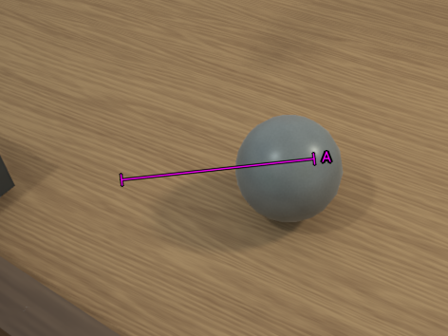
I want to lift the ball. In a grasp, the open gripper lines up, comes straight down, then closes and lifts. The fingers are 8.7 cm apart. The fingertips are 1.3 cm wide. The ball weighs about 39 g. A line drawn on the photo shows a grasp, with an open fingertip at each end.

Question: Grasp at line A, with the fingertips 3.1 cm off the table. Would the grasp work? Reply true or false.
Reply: false
